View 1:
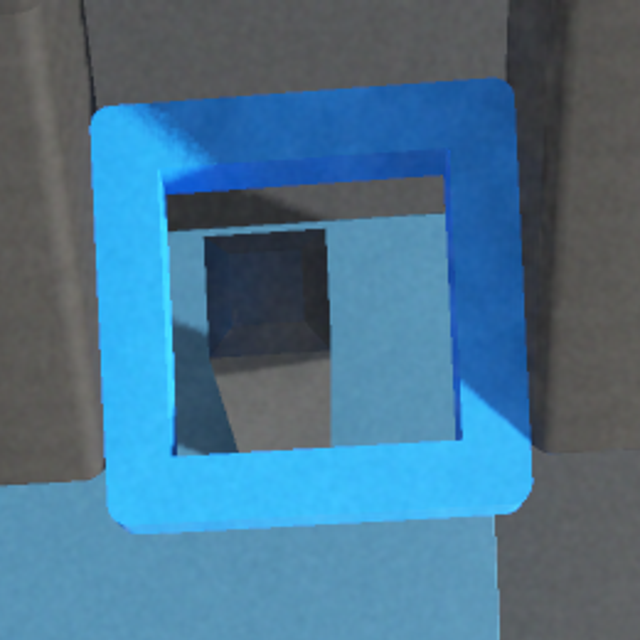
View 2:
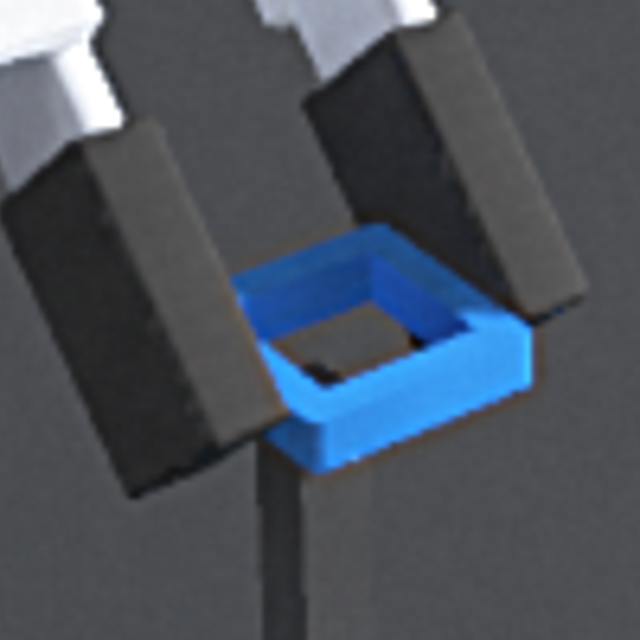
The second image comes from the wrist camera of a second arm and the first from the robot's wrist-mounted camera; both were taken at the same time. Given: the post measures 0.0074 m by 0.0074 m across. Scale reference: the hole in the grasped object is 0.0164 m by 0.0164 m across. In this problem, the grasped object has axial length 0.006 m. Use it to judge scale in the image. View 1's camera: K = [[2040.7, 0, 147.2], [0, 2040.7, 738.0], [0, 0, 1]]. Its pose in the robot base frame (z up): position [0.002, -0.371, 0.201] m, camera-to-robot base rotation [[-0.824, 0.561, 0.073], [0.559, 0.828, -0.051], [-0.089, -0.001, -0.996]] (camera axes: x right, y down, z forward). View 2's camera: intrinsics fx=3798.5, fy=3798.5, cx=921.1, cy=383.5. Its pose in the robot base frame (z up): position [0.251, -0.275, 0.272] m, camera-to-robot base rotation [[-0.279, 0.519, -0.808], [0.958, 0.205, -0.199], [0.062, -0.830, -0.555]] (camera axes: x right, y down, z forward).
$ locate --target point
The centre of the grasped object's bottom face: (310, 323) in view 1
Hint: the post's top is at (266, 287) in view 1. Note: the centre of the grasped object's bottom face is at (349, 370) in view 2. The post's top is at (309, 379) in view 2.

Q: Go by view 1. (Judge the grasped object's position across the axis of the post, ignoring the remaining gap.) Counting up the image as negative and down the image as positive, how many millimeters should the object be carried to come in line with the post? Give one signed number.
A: -2.5 mm
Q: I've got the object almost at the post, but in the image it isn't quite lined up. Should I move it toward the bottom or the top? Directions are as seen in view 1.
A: top
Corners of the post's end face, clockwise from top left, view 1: (228, 254), (301, 249), (304, 321), (232, 326)
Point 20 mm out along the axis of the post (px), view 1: (254, 199)
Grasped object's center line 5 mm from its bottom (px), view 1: (309, 305)
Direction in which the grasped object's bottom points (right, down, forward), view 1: [0.09, 0.00, 1.00]
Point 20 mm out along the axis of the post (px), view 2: (303, 189)
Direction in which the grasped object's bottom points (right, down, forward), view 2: [-0.06, 0.83, 0.56]
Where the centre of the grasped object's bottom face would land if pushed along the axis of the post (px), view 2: (349, 383)
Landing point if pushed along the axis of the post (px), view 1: (310, 328)
